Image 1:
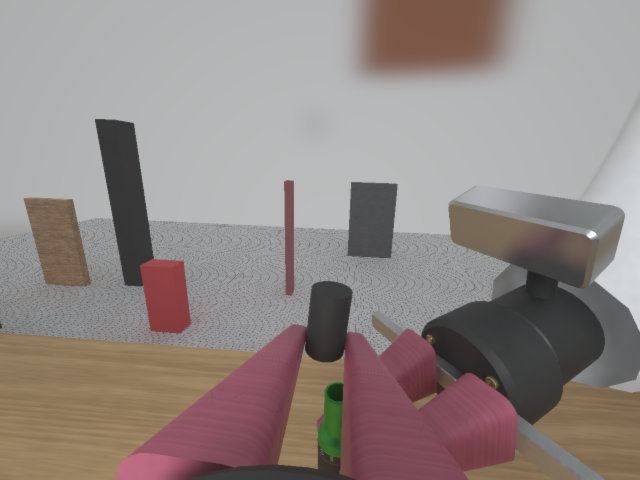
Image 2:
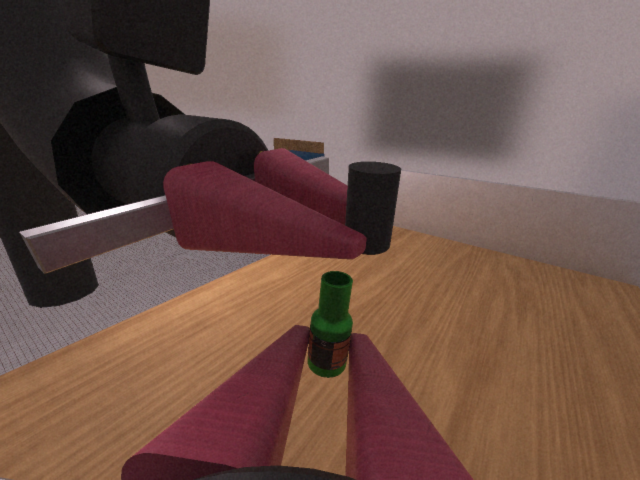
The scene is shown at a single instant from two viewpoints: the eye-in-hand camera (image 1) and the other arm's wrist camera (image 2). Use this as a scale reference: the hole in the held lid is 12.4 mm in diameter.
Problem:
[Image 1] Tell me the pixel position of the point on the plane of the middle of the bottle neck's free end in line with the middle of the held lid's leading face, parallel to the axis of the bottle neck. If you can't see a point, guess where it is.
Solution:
[323, 379]
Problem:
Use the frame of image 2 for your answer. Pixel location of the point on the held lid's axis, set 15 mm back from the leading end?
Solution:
[371, 200]
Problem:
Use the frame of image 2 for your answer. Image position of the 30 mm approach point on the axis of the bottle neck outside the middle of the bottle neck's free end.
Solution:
[348, 191]
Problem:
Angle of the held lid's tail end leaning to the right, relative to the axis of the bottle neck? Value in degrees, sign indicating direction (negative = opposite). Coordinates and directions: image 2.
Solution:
-3
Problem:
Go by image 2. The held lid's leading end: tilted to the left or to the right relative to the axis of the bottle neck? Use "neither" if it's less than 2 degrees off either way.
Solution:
Right
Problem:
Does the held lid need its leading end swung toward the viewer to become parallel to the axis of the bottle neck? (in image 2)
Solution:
Yes
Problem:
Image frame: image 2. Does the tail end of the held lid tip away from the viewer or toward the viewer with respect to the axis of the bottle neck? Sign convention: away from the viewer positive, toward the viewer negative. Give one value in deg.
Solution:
-5
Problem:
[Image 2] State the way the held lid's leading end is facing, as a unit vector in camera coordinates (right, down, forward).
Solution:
[-0.03, 0.89, 0.46]
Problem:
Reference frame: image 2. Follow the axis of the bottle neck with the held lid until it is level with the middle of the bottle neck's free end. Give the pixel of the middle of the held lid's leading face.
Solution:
[361, 278]
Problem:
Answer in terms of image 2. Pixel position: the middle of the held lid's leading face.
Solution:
[366, 243]
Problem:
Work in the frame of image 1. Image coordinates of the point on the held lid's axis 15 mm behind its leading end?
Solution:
[328, 314]
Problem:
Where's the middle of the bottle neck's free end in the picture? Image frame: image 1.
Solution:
[338, 392]
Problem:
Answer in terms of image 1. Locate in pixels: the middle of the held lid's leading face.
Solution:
[324, 349]
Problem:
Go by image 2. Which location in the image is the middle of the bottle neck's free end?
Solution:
[337, 278]
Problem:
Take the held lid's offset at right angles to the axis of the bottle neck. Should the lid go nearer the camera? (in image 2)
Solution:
Yes
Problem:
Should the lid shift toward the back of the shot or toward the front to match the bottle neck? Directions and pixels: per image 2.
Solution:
Toward the front
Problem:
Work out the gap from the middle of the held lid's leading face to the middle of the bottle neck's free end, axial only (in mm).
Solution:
13
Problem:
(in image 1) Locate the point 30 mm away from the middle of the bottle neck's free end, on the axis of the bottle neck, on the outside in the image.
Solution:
[340, 317]
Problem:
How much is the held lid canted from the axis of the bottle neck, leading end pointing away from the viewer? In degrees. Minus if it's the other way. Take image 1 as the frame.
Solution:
+1
